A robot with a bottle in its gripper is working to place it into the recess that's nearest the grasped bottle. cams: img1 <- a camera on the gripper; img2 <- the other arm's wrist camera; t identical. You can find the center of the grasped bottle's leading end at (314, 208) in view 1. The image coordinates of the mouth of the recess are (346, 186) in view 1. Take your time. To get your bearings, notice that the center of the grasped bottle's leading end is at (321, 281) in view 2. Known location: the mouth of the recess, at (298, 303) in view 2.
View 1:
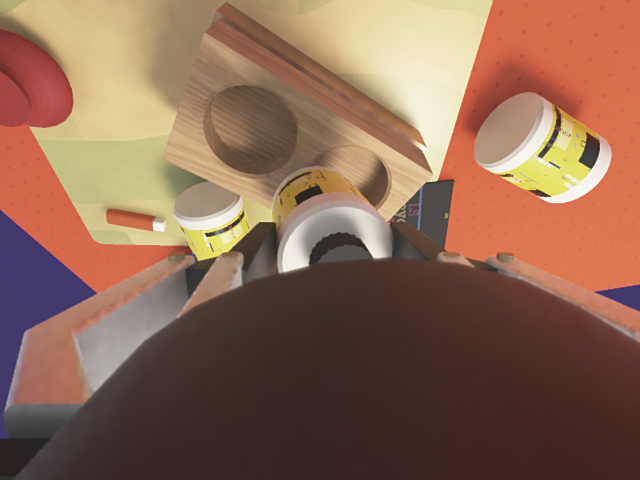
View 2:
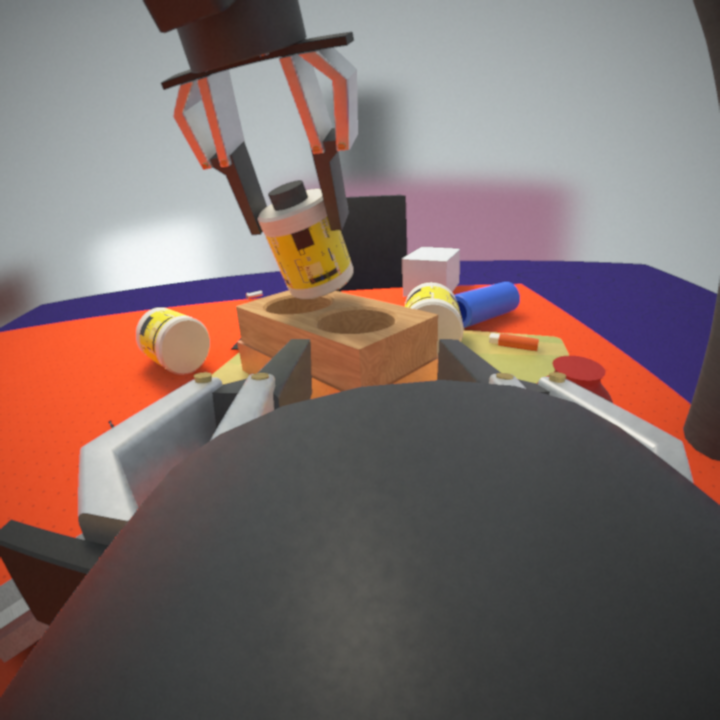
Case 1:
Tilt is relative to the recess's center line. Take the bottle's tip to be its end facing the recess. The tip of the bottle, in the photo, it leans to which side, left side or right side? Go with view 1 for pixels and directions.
left

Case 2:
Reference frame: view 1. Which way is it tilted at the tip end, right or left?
left

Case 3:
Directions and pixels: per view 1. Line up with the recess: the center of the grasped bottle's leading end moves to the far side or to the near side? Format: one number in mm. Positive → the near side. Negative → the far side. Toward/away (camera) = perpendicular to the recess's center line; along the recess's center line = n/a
3.2

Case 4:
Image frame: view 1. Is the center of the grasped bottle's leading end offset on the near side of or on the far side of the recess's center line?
Far side

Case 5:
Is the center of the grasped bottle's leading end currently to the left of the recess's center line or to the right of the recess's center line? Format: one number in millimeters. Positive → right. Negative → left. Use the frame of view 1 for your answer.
-19.4

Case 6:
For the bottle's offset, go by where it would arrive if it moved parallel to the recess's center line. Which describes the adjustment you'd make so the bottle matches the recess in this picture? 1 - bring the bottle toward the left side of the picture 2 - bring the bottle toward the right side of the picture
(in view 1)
2

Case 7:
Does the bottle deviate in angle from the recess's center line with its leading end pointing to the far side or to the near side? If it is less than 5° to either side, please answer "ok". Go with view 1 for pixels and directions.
Far side

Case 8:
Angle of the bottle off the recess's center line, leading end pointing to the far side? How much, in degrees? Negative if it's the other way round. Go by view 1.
17
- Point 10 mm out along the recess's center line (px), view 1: (347, 196)
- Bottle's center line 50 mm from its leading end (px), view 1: (331, 244)
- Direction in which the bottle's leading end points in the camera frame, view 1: [-0.16, -0.41, 0.90]
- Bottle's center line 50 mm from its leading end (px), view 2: (298, 222)
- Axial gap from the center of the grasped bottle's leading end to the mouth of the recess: 16.0 mm
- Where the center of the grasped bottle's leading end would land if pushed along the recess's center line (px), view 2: (323, 301)
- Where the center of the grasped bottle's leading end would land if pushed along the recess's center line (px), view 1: (315, 192)

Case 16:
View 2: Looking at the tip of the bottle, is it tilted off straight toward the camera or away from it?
Away

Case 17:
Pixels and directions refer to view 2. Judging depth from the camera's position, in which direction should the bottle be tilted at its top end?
Away from the camera's position
